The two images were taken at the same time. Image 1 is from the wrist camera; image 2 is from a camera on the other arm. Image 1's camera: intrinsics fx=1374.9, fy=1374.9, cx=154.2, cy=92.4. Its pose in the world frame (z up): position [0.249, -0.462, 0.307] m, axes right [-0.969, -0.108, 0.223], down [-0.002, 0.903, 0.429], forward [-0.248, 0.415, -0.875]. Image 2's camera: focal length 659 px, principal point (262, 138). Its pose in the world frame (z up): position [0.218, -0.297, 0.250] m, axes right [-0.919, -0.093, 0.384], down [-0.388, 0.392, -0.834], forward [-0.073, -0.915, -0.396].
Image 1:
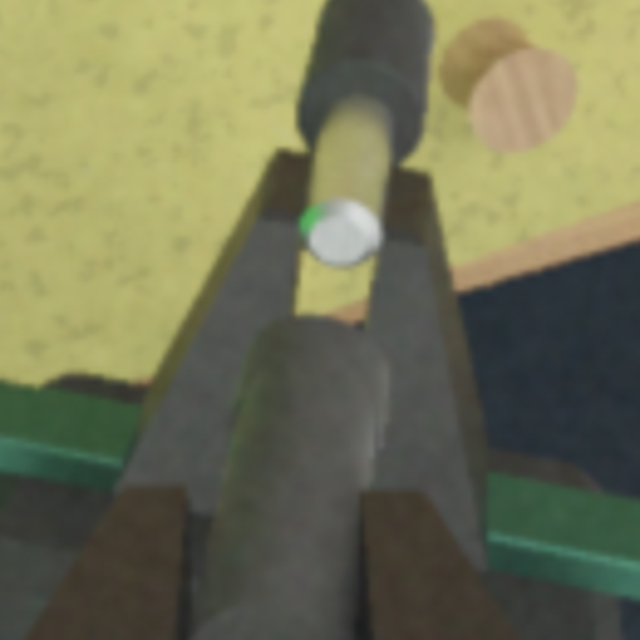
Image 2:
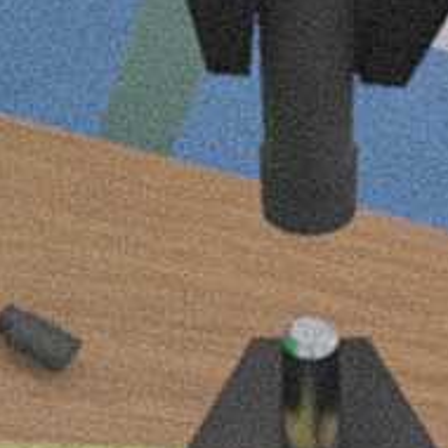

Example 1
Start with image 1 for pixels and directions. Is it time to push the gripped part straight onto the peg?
Yes. It's lined up and straight, so push it straight on.
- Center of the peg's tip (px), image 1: (338, 240)
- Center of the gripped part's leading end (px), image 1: (316, 370)
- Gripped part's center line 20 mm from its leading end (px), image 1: (290, 518)
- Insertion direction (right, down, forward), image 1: [0.21, -0.45, 0.87]
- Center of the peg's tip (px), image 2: (310, 330)
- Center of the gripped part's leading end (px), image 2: (308, 209)
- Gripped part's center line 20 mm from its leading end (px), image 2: (307, 84)
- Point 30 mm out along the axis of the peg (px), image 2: (307, 172)
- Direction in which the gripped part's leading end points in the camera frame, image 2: [0.04, 0.89, 0.46]
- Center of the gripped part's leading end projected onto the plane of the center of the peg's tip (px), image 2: (310, 329)
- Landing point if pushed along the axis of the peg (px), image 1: (339, 239)
